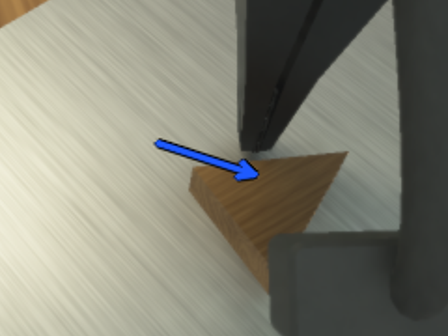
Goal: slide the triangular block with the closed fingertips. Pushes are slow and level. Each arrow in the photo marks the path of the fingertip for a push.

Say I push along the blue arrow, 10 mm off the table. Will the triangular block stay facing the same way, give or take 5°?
Yes
